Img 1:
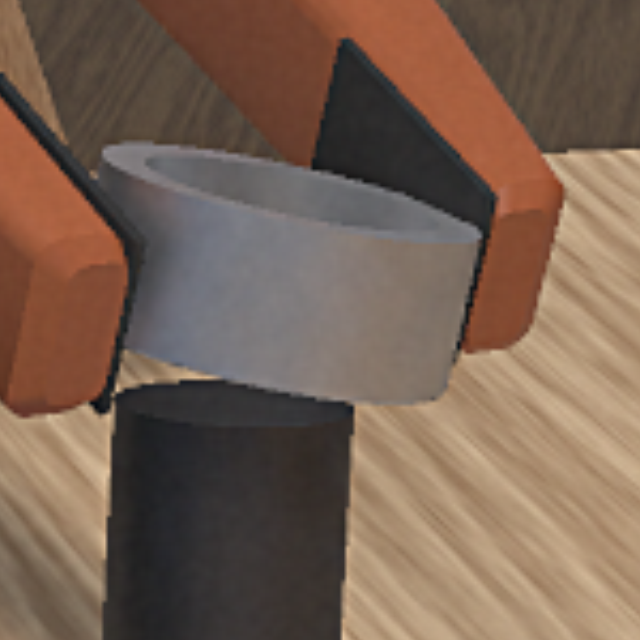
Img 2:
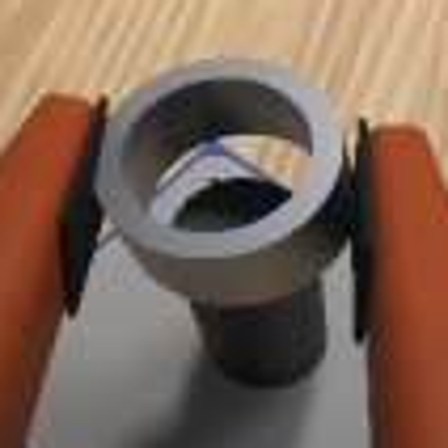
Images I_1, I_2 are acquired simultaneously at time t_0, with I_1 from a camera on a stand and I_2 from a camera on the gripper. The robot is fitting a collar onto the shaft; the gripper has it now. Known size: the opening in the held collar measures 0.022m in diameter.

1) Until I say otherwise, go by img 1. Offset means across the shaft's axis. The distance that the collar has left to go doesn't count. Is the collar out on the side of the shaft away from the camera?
No

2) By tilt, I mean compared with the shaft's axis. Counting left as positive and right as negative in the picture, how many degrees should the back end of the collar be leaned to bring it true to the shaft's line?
9°

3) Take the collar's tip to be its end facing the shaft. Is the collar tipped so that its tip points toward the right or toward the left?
Its tip points toward the left.

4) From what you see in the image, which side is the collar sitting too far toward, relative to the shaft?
The right

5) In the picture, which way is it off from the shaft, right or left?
right

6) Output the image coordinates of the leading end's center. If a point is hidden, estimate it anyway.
[256, 352]

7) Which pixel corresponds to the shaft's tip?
[234, 403]

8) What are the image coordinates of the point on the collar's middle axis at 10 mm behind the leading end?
[285, 223]

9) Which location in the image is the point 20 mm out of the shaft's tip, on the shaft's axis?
[248, 139]

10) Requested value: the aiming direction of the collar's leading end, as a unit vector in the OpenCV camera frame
[-0.24, 0.96, 0.14]

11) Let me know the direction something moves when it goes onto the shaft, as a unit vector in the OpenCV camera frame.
[-0.08, 0.98, 0.17]

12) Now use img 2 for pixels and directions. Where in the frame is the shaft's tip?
[243, 238]

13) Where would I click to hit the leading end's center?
[239, 206]

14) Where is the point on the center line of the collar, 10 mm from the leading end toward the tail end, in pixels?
[220, 162]

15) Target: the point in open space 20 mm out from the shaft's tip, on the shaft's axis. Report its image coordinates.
[226, 164]

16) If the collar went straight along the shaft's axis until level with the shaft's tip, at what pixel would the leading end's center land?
[243, 220]

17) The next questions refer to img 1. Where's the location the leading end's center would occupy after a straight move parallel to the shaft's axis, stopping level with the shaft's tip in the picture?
[253, 409]

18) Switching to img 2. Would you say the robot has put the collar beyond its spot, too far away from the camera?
Yes

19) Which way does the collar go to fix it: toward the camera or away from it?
Toward the camera, 2.5 mm.

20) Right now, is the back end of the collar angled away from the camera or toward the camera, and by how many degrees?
Away from the camera, 6 degrees

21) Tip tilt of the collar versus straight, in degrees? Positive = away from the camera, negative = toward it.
-6°
